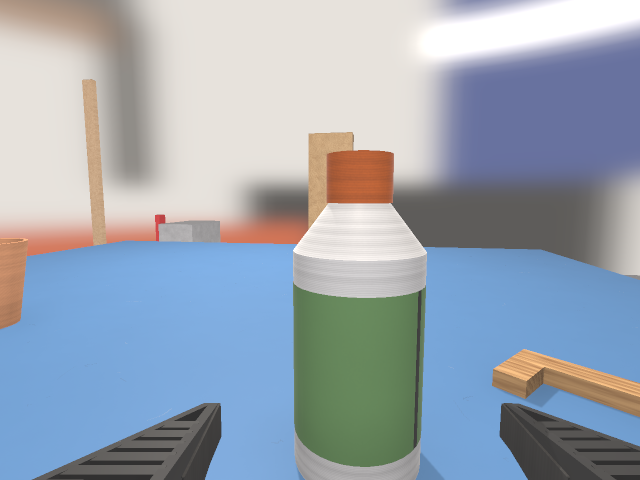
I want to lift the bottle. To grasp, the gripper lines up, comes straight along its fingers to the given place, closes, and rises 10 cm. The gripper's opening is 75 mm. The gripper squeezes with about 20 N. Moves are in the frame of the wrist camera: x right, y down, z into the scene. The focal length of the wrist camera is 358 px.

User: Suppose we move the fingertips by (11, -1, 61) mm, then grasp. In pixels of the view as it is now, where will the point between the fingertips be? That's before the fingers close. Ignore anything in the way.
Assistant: (369, 346)

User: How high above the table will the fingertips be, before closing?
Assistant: 50 mm

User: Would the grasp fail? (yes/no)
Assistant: no

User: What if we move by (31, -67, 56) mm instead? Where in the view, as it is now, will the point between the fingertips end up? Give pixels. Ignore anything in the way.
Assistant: (418, 196)

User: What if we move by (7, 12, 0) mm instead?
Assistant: (387, 462)

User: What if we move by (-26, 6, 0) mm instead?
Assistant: (262, 441)

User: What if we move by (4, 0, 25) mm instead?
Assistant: (365, 382)

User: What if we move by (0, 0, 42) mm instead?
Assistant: (348, 365)

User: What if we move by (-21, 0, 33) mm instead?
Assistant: (292, 373)

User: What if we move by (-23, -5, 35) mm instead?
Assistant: (287, 357)
